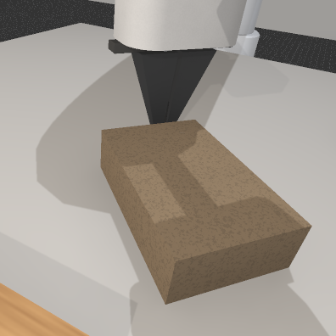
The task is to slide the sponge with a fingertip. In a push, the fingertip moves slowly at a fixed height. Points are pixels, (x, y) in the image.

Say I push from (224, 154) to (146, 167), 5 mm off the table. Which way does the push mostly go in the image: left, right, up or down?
left

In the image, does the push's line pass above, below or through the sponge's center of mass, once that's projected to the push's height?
Above it

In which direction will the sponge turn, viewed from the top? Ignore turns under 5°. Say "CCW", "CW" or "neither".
CCW
